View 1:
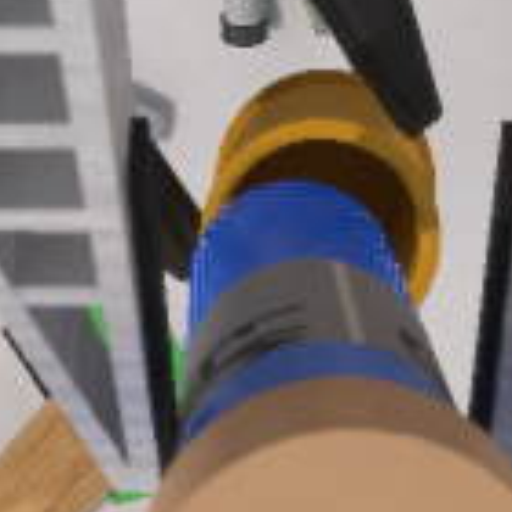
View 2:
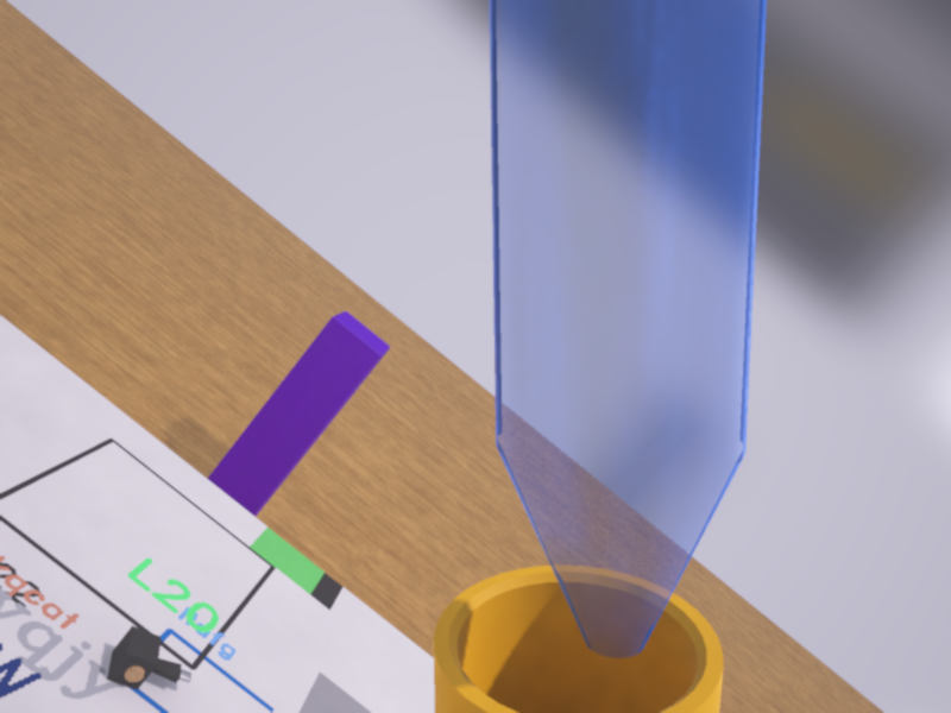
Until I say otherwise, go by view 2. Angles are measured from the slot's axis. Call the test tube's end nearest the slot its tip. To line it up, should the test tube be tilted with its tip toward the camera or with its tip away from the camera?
Tilt it 3.6° with its tip away from the camera.
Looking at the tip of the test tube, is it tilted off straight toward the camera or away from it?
Toward
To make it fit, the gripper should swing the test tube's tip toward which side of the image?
Left
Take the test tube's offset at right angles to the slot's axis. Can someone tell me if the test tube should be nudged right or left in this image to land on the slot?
It should be nudged left.
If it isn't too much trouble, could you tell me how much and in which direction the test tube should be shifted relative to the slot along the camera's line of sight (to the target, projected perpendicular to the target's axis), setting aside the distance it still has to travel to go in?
0.7 mm away from the camera
